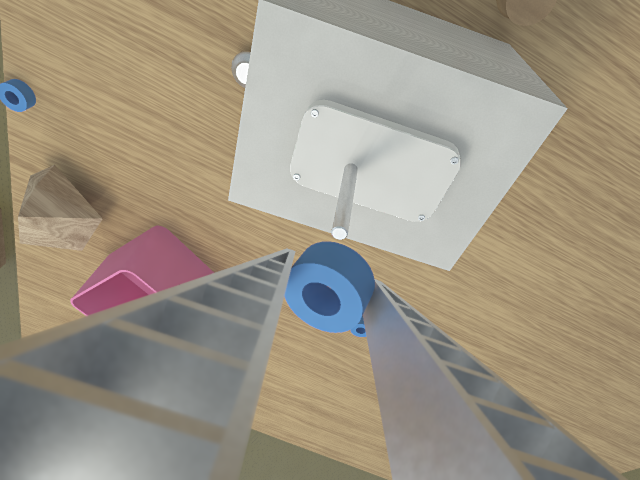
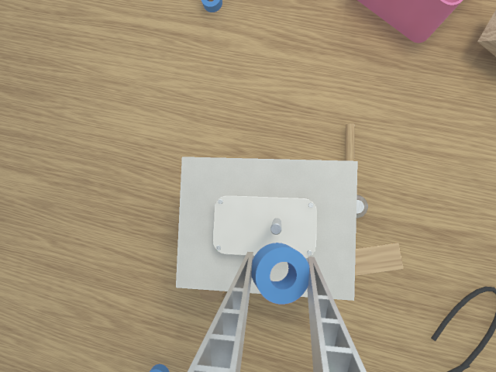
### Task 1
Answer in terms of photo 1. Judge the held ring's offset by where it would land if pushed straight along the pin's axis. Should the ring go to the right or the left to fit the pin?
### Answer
It should go to the left.

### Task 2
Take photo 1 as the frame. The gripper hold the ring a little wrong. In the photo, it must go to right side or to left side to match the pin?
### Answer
Left side

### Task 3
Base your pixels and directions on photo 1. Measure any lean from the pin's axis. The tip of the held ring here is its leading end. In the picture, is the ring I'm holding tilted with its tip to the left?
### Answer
No

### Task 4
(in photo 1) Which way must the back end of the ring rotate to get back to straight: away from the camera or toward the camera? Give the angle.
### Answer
Away from the camera, 4°

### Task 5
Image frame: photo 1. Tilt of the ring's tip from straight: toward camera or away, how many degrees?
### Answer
Away, 4°

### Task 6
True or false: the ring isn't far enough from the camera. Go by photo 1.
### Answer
True

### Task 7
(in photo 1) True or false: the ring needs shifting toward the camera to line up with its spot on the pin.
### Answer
False

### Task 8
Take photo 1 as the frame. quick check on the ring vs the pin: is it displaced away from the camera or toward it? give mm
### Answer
toward the camera, 16.0 mm
